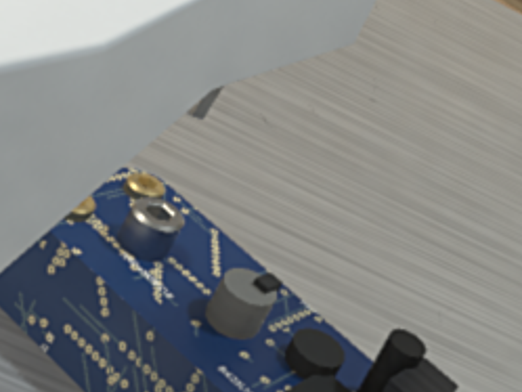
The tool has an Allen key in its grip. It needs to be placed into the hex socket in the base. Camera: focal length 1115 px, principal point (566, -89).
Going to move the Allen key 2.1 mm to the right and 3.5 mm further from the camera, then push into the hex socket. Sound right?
No. Swing the Allen key's top 3.2 deg to the left and 5.4 deg nearer to the camera, pivoting on its lower end. Turn it 3.4 deg clockwise, as seen from its top. Then make that move, and slide it straight in.
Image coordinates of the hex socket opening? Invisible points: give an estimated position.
(159, 211)
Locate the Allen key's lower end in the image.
(192, 112)
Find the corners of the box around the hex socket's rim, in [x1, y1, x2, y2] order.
[146, 203, 172, 220]
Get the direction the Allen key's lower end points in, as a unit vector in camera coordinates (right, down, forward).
[-0.52, 0.85, 0.02]
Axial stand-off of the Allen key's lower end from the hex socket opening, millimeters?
15.3 mm
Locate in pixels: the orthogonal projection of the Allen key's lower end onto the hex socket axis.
(214, 109)
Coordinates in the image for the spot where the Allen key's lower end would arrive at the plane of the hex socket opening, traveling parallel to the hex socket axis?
(136, 218)
